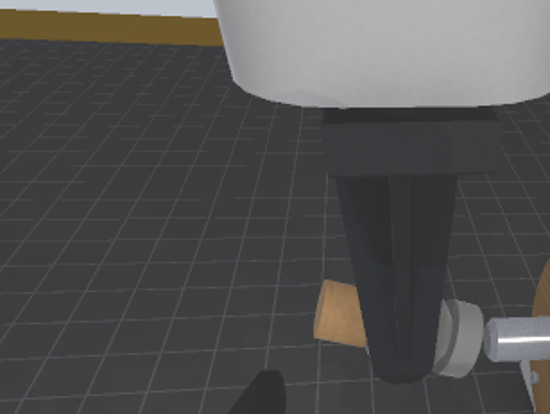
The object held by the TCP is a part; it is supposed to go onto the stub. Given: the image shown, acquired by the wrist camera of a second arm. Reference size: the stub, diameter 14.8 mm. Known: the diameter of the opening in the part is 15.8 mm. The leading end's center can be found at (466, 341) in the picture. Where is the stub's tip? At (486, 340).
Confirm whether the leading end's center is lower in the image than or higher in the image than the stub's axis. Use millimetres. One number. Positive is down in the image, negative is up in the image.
0.1
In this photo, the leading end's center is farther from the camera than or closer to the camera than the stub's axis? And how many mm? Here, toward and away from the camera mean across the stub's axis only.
Unclear from this view: somewhere between 10.0 mm closer and 1.0 mm farther. A closer look or another angle would help.
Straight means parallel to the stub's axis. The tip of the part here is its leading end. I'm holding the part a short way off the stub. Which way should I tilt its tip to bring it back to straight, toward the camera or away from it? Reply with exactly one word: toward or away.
toward
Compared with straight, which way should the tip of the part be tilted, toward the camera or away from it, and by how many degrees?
Toward the camera, 13.0°
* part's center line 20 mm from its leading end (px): (410, 328)
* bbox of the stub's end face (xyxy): [483, 324, 490, 356]
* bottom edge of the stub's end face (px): (487, 356)
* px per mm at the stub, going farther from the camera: 0.7
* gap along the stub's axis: 7.1 mm
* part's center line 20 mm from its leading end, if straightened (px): (407, 343)
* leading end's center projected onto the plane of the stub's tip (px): (486, 340)
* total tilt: 18.7°
